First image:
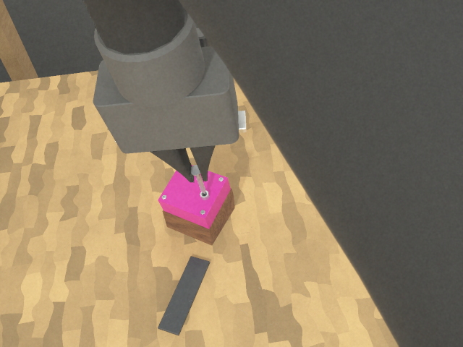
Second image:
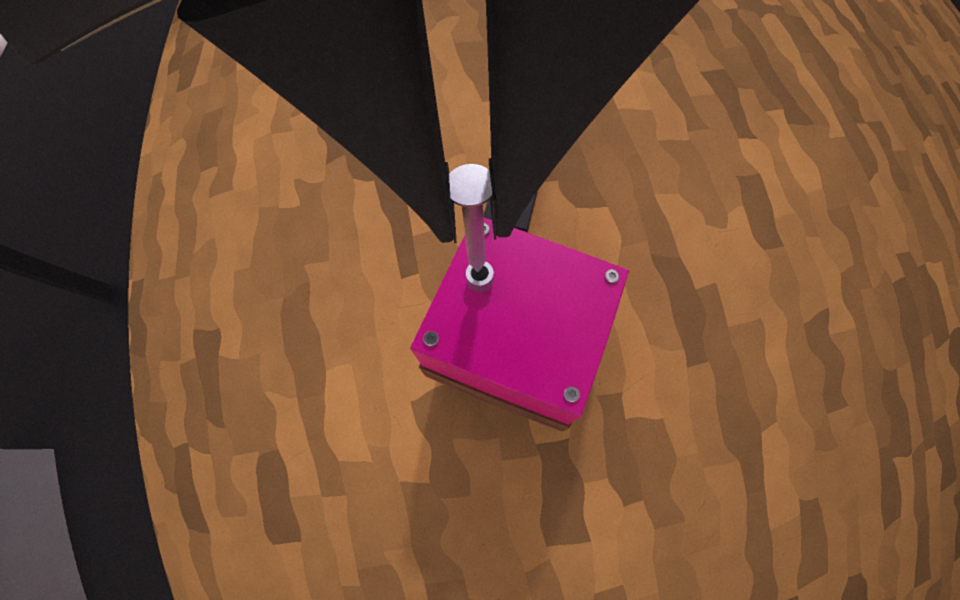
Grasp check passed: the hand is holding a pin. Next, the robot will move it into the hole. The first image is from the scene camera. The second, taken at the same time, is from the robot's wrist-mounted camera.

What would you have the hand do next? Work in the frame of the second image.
It's lined up and straight, so slide it straight in.
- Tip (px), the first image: [204, 193]
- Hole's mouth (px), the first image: [204, 193]
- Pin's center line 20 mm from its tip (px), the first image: [201, 184]
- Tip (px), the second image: [478, 271]
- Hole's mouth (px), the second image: [479, 272]
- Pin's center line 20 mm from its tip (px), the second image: [475, 241]
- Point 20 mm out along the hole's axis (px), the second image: [477, 244]
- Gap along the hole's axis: 1.0 mm
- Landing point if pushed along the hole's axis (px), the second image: [478, 272]
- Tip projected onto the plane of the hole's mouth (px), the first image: [204, 194]
